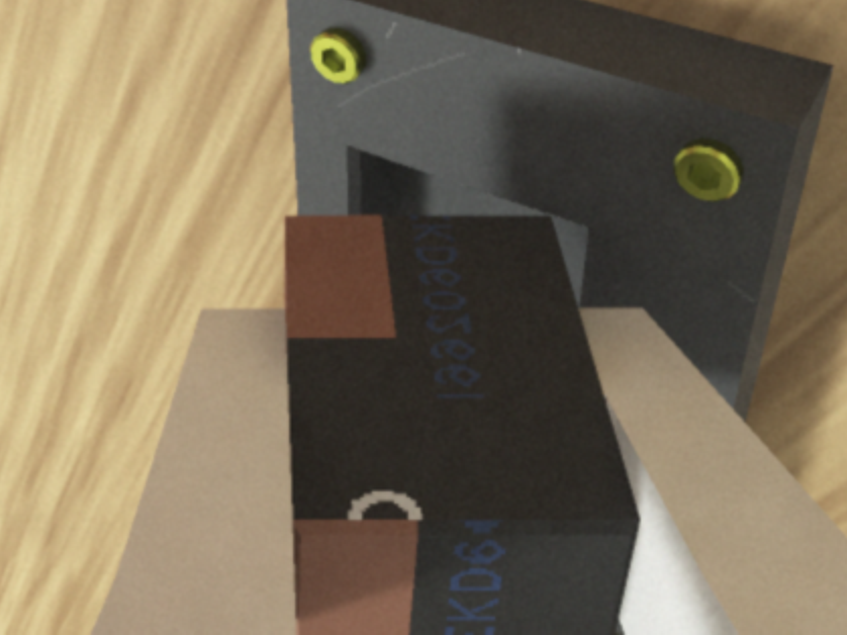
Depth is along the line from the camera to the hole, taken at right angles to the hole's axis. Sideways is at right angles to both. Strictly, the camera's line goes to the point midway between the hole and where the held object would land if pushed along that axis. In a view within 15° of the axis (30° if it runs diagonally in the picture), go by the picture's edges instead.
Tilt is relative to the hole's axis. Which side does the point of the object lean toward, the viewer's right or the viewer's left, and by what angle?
The viewer's left, 28°

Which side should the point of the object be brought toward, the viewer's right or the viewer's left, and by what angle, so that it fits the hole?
The viewer's right, 28°

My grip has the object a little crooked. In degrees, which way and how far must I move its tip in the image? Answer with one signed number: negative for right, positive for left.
-28°

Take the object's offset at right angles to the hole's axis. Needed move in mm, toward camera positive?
-5 mm

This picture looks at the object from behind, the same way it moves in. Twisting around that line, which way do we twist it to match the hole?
Counterclockwise.

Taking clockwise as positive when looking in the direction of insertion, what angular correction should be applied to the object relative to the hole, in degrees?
-2°

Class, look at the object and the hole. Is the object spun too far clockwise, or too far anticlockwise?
clockwise

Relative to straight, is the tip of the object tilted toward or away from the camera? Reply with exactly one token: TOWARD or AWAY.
AWAY

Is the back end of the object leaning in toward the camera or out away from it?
toward
